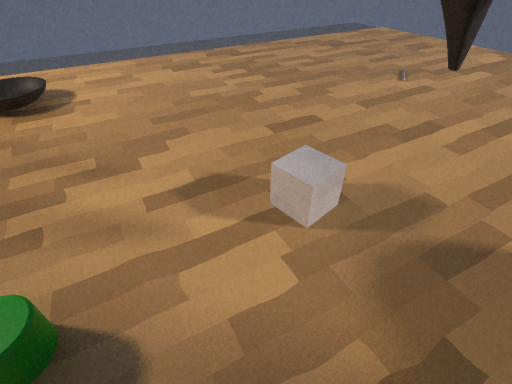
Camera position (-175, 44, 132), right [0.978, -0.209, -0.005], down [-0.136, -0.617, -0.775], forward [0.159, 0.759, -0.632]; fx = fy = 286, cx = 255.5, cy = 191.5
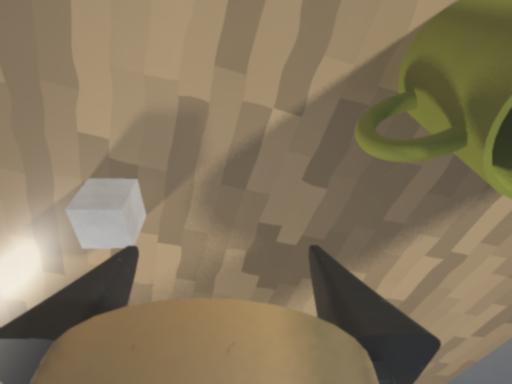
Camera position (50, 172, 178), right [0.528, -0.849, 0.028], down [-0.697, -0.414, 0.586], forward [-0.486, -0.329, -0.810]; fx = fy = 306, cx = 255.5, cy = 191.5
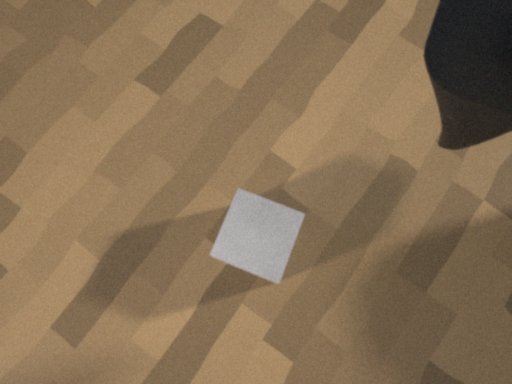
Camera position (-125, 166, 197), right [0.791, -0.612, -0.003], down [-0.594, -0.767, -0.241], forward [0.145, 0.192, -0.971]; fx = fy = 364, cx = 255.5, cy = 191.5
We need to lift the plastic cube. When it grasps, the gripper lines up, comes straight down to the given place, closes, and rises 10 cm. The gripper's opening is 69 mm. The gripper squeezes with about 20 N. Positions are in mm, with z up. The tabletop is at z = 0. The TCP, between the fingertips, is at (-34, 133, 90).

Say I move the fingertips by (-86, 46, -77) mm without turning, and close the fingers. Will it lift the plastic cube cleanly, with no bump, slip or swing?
Yes.

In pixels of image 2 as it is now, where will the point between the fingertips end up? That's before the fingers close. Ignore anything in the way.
(113, 219)

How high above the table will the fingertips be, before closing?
13 mm

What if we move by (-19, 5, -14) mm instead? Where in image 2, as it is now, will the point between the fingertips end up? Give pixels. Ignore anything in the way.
(197, 249)
